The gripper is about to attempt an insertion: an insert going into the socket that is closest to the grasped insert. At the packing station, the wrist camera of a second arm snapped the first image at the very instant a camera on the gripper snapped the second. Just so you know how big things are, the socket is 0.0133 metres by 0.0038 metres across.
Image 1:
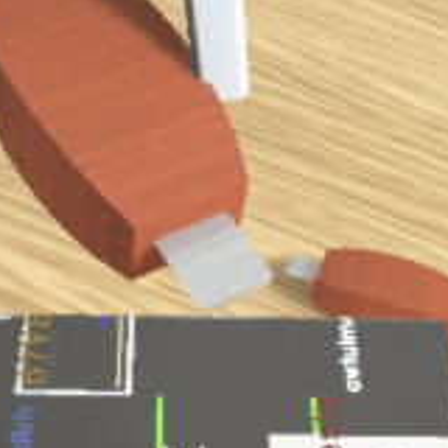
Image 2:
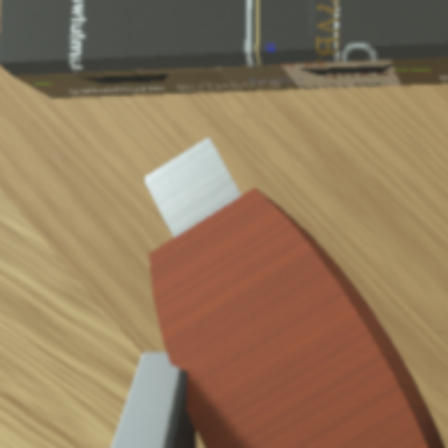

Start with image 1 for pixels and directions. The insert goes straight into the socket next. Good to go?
Not yet. Swing the insert's back end 30 deg to the right and 9 deg away from the viewer, pivoting on its tip. Twist it 3 deg clockwise, as seen from its back end. Move the insert 6.4 mm to the right and 5.2 mm toward the viewer. Then guide it straight in.
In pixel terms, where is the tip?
x=236, y=297
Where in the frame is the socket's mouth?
x=292, y=338
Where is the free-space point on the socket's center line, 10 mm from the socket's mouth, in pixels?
x=288, y=271
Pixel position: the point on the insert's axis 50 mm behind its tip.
x=55, y=44
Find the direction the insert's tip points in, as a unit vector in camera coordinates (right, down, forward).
[0.50, 0.69, -0.52]
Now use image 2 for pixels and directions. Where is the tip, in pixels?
x=179, y=159
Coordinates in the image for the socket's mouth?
x=127, y=79
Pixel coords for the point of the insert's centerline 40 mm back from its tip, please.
x=314, y=410
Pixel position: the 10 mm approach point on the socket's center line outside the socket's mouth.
x=124, y=149
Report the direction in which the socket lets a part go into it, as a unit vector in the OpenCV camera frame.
[0.01, -0.98, 0.19]
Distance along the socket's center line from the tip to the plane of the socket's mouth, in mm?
10.5 mm
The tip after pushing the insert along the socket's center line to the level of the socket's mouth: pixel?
x=181, y=88
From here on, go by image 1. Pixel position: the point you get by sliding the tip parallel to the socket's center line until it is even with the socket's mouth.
x=239, y=367
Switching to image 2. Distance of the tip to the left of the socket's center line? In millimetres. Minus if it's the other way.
-7.5
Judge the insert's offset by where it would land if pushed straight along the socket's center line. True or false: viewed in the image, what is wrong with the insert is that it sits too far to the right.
True
